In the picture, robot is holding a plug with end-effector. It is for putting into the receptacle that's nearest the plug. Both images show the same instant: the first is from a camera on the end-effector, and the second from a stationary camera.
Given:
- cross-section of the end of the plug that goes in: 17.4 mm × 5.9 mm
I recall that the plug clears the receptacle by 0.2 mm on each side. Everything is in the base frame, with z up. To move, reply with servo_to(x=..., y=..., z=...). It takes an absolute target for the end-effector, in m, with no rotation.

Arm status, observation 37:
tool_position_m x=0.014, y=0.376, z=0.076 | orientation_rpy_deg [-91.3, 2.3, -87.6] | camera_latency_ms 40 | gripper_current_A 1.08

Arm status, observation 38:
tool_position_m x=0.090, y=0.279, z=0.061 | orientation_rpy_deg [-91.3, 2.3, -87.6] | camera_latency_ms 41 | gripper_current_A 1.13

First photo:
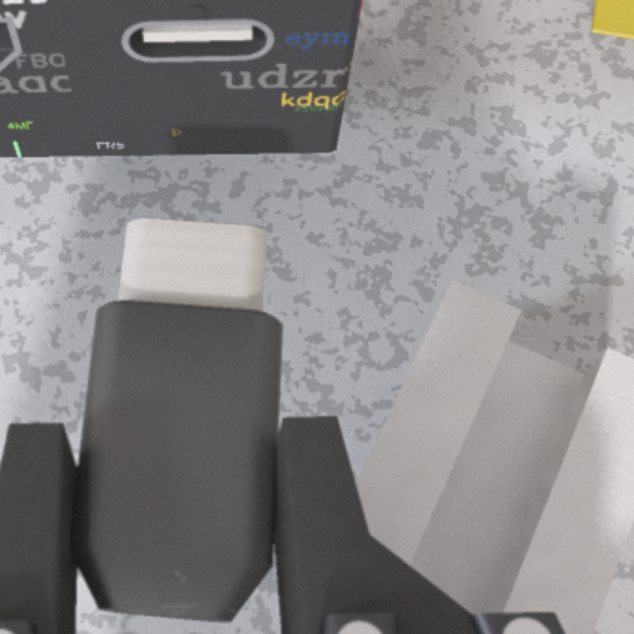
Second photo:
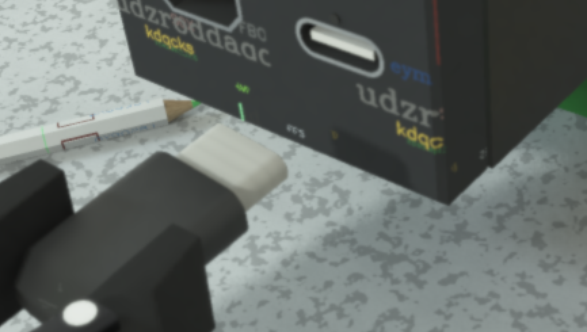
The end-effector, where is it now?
x=0.090, y=0.279, z=0.061

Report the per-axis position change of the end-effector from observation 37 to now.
x=0.076, y=-0.097, z=-0.015
